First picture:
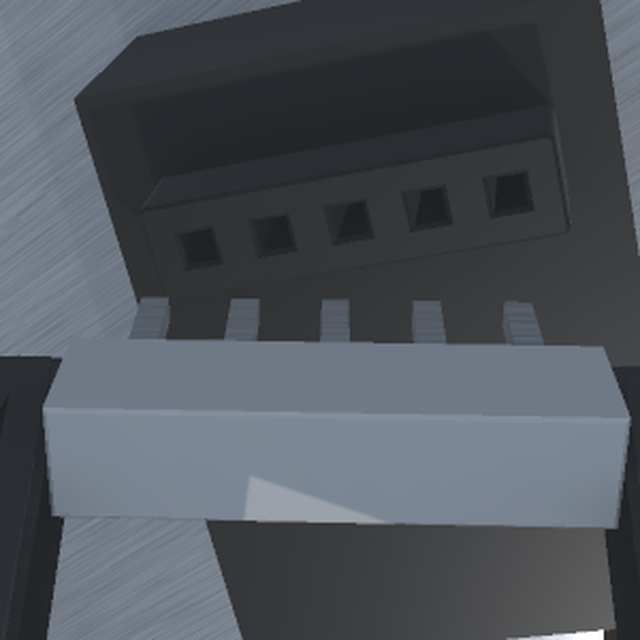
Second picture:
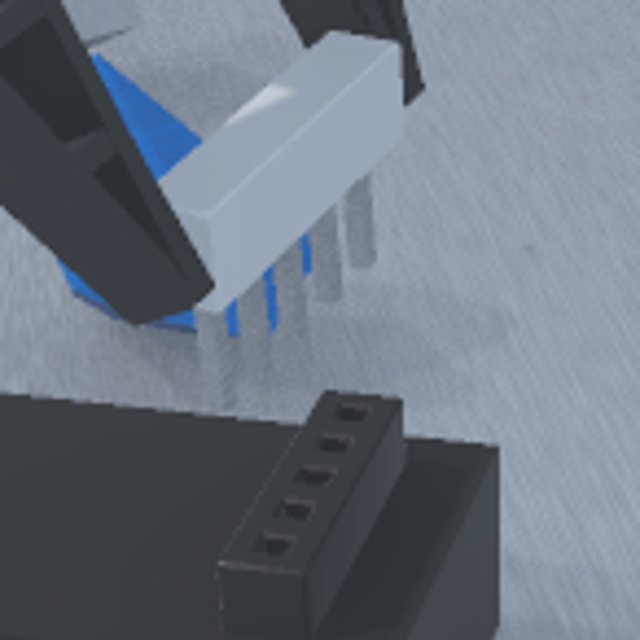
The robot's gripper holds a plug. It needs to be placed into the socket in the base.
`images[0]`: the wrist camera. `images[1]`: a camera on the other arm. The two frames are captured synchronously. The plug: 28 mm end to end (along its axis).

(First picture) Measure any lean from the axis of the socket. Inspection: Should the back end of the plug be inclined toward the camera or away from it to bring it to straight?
The back end should be inclined 3° away from the camera.
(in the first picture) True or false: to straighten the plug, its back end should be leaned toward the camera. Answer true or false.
false
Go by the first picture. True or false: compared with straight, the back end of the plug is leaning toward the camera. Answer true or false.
true
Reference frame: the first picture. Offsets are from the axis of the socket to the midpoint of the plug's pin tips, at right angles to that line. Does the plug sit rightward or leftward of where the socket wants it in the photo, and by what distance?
Rightward, 1.4 mm
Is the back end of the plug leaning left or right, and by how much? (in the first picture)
Right, 6°
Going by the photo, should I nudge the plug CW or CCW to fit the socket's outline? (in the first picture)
Nudge it 14° CCW.
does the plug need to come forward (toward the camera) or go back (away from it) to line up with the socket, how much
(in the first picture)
forward, 0.8 mm
